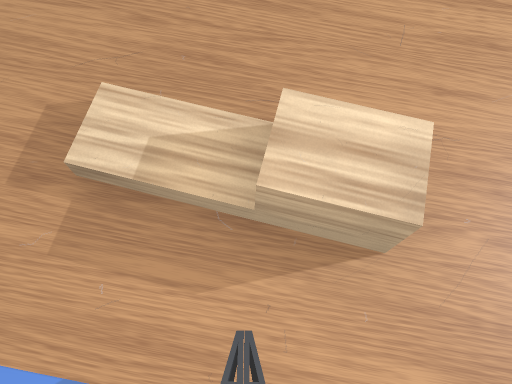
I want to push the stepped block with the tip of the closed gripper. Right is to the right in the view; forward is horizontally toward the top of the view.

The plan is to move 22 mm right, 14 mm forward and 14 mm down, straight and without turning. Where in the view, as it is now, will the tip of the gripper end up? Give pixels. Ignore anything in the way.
[300, 303]

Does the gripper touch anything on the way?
No

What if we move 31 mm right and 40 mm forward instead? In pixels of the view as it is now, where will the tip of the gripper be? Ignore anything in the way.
[325, 227]

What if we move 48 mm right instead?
[382, 338]
